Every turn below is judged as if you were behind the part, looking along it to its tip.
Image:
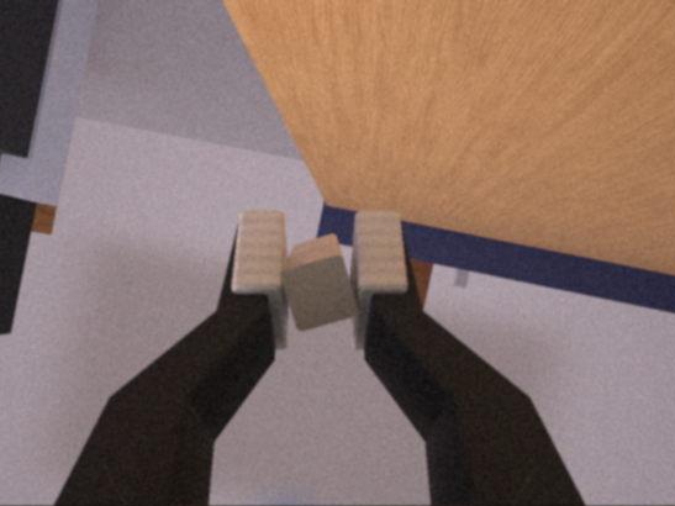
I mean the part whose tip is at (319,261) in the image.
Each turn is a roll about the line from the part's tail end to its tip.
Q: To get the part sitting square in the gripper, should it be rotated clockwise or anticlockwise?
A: clockwise

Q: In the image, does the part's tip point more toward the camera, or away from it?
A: away
